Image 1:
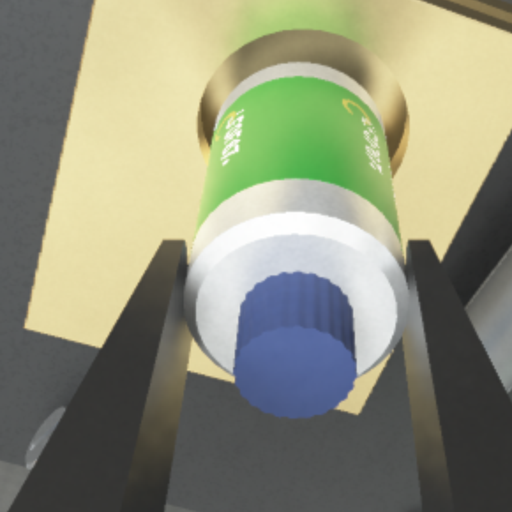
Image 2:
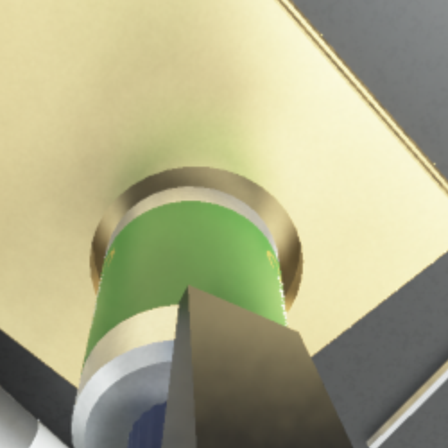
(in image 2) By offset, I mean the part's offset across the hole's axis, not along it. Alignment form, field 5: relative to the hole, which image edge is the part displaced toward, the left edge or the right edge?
Left edge
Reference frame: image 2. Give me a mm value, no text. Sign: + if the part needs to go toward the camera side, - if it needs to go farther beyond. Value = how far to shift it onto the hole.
-1
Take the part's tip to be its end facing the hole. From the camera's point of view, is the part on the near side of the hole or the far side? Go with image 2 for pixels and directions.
The near side.
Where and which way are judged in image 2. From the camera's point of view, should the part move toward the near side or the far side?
Toward the far side.
